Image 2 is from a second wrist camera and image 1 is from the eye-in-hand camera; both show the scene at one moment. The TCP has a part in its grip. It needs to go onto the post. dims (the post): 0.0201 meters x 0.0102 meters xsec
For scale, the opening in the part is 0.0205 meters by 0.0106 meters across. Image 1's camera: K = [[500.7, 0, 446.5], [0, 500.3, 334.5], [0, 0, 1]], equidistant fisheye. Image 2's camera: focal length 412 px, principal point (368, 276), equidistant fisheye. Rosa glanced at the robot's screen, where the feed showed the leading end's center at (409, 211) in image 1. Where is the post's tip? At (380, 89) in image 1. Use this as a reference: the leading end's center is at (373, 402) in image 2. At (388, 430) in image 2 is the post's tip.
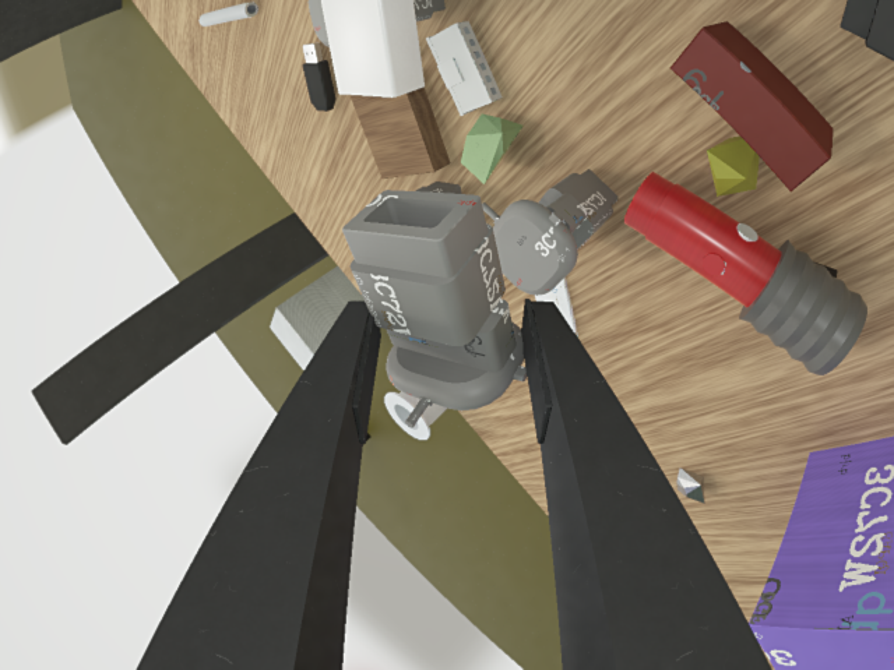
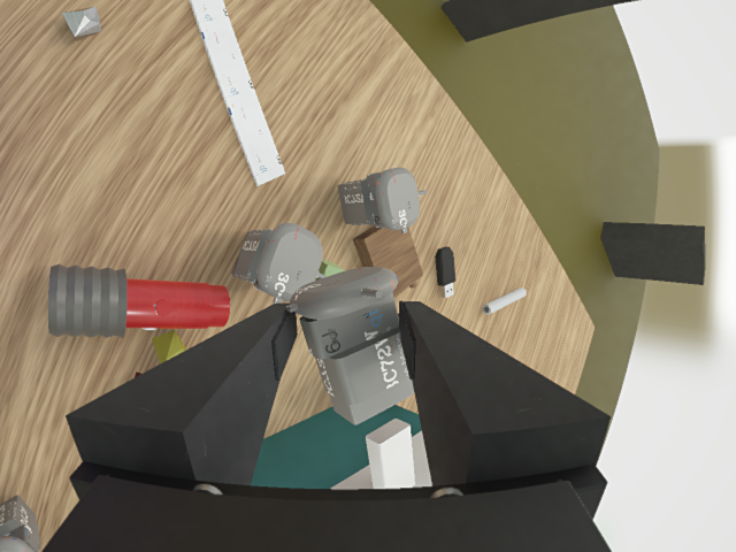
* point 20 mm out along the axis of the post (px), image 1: (393, 165)
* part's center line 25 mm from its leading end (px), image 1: (436, 295)
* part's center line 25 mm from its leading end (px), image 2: (358, 346)
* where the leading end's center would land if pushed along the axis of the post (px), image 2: (380, 452)
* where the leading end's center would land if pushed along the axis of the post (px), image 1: (391, 104)
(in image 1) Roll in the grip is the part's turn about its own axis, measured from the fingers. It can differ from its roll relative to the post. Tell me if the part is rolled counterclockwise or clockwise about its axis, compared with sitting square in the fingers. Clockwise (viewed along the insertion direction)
counterclockwise
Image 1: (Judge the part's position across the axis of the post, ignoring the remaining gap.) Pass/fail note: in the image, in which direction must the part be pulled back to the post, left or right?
Left
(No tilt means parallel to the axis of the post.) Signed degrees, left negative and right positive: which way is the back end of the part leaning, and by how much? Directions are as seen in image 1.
+7.5°
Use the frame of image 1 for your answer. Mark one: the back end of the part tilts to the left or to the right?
right
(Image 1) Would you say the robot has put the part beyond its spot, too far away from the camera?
No
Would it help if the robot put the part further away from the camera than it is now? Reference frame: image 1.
Yes
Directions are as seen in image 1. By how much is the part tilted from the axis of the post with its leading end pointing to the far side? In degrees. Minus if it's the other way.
-0.7
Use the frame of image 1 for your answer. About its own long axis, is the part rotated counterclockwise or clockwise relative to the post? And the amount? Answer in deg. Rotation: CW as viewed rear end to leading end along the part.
9.7 degrees clockwise
